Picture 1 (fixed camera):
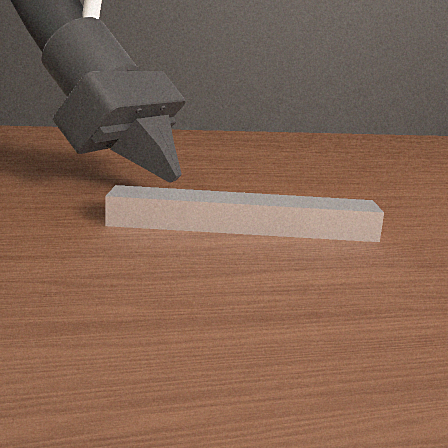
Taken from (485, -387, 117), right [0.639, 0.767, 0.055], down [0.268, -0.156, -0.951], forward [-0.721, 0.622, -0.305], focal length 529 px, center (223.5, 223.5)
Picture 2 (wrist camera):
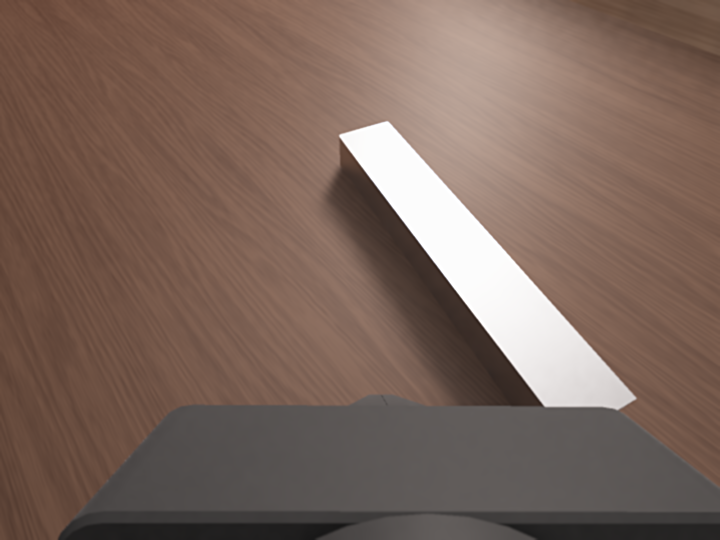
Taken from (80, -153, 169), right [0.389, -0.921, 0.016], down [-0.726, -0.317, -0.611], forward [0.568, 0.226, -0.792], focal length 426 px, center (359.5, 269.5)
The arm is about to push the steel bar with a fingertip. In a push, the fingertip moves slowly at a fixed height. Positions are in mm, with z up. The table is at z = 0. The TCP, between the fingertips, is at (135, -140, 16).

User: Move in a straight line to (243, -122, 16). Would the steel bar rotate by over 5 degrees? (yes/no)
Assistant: yes
